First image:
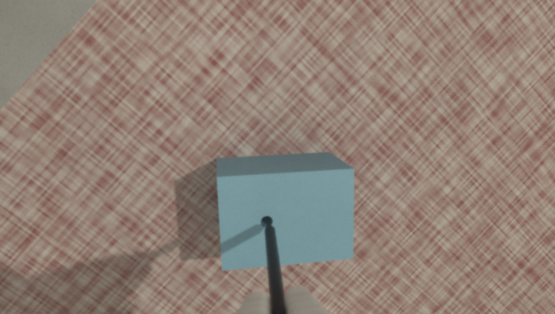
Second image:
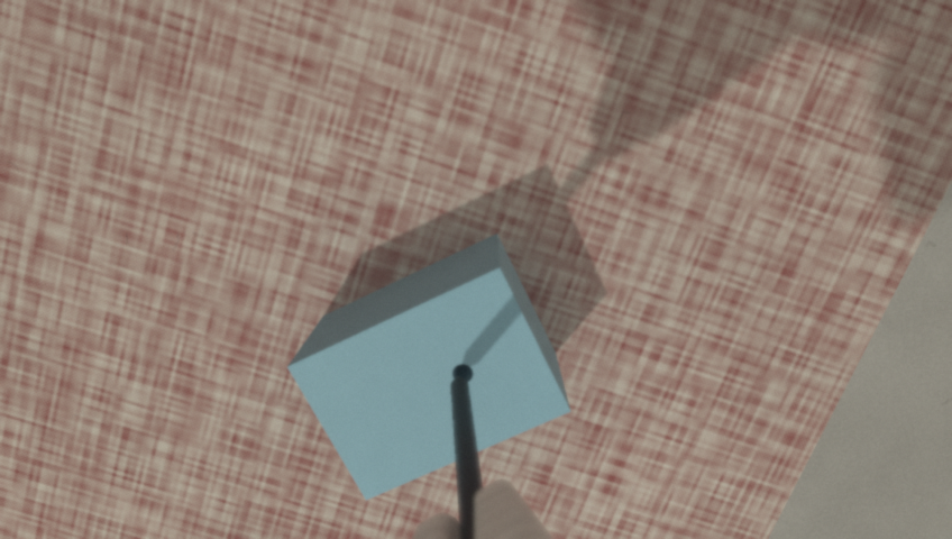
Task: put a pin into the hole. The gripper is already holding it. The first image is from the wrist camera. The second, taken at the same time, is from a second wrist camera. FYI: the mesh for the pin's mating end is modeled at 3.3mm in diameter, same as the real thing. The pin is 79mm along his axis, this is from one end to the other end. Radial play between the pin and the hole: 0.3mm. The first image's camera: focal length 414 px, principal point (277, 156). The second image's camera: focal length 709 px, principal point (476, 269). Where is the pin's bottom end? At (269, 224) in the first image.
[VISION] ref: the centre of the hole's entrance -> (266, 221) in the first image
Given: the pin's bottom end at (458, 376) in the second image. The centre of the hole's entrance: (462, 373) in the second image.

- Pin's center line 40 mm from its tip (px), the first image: (276, 288)
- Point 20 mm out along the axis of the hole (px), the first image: (275, 246)
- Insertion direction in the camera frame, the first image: [-0.15, -0.19, 0.97]
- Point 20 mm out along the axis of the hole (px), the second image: (458, 422)
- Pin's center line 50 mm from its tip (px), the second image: (473, 523)
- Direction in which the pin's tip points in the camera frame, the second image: [-0.06, -0.20, 0.98]
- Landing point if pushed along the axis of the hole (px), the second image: (458, 373)
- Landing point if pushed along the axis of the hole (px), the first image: (268, 222)
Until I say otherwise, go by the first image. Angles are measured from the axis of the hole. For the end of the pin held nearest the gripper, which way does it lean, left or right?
left
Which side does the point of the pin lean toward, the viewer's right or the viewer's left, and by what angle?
The viewer's right, 5.0°
